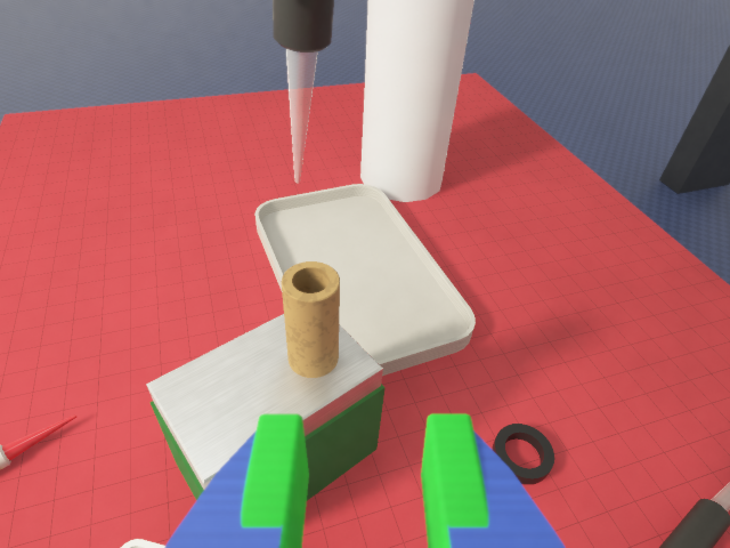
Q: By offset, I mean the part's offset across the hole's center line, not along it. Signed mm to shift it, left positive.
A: -3.2 mm
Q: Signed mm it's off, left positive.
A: 3.2 mm
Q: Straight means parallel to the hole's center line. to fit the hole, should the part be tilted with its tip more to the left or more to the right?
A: right
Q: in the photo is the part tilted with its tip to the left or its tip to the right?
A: left
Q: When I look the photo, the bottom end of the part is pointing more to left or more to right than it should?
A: left
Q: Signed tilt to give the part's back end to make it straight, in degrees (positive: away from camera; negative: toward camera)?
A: +4°
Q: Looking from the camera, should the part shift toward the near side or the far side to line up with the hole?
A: Near side
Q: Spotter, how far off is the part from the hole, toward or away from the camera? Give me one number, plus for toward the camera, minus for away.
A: -3.5 mm
